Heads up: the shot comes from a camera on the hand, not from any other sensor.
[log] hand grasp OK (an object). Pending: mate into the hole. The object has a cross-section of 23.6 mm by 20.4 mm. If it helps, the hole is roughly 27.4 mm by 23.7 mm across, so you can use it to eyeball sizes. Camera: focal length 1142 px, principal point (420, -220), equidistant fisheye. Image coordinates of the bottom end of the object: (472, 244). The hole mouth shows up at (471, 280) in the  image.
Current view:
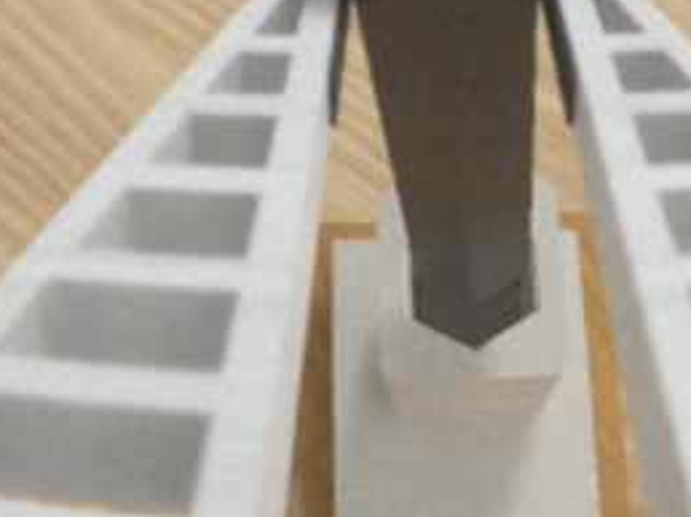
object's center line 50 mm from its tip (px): (461, 125)
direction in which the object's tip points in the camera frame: [0.07, 0.69, 0.72]
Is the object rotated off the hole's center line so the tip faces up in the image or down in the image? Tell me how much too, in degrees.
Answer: down, 5 degrees
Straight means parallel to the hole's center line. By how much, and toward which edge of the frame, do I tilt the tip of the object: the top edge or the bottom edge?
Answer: 5° toward the top edge
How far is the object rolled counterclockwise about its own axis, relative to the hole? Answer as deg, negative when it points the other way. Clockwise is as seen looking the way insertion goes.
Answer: -2
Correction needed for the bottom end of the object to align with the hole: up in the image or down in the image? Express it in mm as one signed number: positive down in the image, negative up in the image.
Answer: 4
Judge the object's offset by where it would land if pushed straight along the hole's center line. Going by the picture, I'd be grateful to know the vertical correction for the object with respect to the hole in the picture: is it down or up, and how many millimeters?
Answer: Down, 4 mm
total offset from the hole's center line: 4 mm
